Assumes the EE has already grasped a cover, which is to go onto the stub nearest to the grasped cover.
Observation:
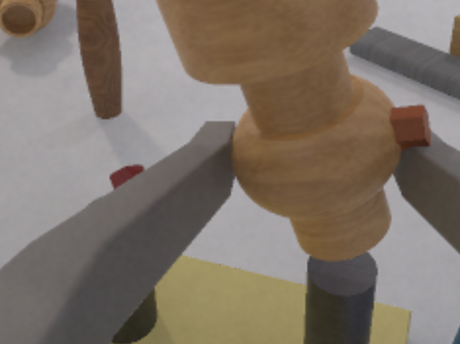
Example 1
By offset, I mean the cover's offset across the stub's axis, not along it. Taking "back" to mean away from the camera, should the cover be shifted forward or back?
back

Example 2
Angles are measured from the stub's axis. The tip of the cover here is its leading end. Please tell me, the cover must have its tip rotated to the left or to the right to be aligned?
To the left.
